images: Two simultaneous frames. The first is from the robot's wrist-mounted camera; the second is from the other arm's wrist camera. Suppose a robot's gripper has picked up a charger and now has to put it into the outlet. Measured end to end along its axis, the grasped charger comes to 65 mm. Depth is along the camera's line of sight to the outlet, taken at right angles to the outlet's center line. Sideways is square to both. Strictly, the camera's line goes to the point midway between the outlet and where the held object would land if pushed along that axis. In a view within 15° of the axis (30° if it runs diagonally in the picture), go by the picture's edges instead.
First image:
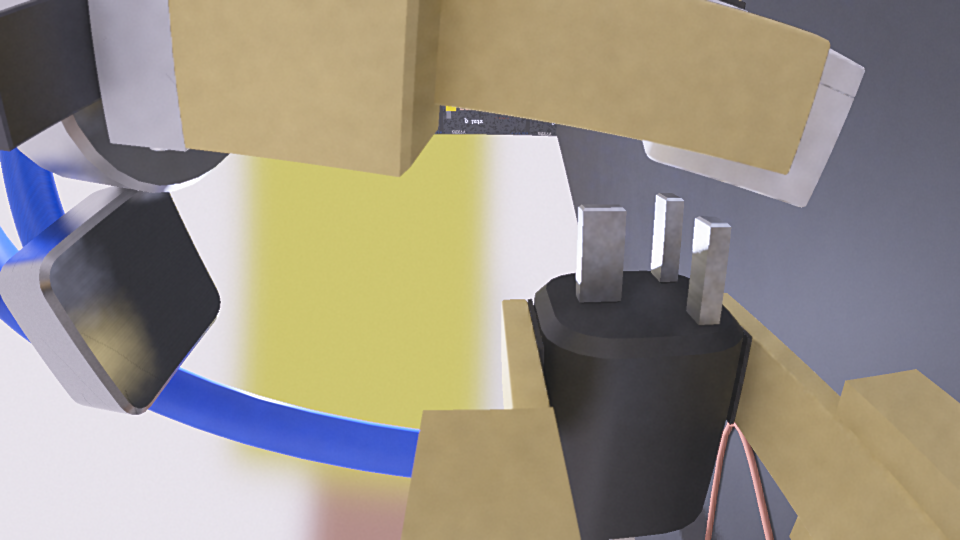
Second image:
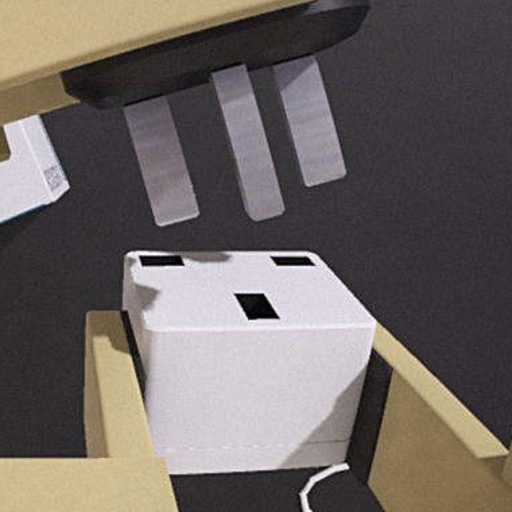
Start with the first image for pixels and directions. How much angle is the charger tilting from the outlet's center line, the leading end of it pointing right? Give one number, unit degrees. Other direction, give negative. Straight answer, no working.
-18

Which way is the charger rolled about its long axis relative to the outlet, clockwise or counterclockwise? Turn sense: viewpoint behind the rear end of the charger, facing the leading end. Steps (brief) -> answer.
Across its leading end, its midline runs from [580, 206] to [699, 206]
Matched to the outlet, that would run from [579, 204] to [702, 208]
So it's rolled about 9° clockwise
Answer: Clockwise

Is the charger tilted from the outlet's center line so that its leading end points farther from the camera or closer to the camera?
Farther

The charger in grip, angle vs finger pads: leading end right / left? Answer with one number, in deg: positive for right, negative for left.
0

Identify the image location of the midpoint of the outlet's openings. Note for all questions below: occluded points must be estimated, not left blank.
[710, 144]

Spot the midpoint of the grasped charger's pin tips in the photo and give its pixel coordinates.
[641, 206]

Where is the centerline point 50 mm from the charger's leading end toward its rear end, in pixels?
[620, 435]

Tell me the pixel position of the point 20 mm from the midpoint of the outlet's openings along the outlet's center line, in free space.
[673, 237]

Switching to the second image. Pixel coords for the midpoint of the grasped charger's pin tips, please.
[258, 207]

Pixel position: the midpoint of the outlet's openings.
[243, 284]

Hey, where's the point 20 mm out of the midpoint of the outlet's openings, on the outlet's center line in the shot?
[255, 152]

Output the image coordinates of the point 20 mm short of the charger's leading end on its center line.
[217, 58]

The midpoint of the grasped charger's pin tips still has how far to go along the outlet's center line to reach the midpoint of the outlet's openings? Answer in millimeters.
14.6 mm

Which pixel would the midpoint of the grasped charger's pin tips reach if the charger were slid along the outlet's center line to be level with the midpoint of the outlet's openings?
[247, 309]

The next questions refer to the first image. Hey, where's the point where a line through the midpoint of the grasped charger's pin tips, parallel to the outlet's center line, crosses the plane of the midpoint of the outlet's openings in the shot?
[667, 134]

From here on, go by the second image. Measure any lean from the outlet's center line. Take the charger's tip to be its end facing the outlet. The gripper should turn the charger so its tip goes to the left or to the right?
So the tip goes to the left.

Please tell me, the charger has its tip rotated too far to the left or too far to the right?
Too far to the right.
